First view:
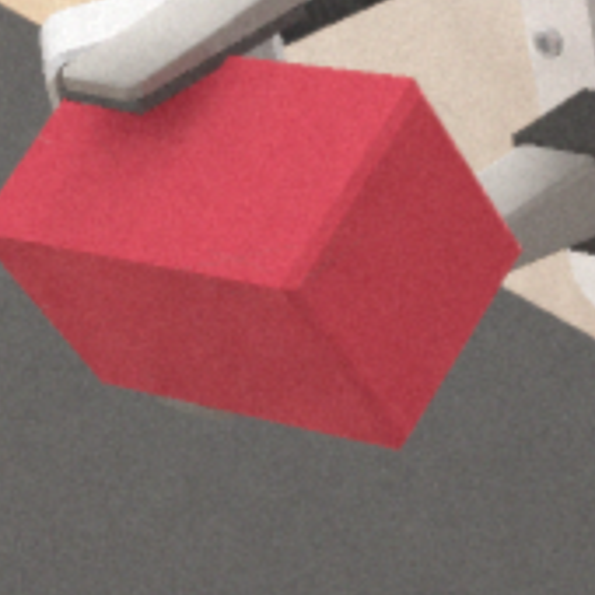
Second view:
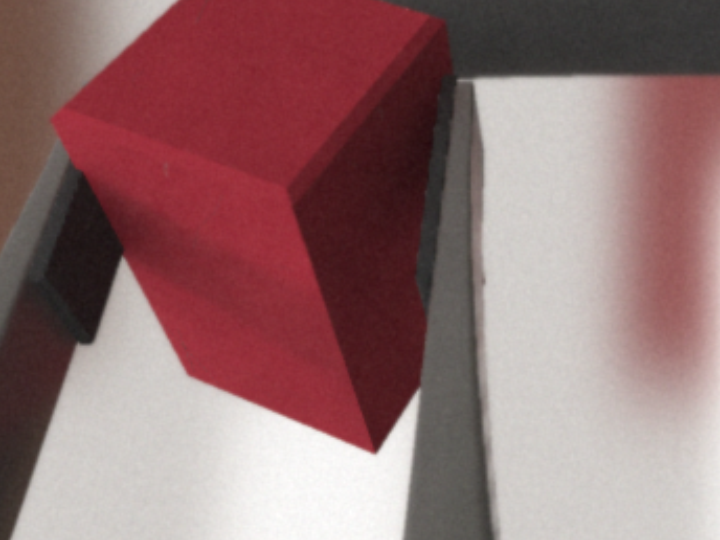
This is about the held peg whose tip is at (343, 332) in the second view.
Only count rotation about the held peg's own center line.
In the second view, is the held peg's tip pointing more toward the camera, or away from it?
away
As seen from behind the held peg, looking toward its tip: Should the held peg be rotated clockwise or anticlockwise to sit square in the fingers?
anticlockwise
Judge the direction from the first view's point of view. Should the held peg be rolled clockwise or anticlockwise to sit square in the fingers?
clockwise
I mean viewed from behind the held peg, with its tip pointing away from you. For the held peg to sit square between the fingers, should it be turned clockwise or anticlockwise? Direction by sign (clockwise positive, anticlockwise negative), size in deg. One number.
-24
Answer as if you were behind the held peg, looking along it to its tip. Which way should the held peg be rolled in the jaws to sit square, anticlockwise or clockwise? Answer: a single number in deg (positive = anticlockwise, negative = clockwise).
24
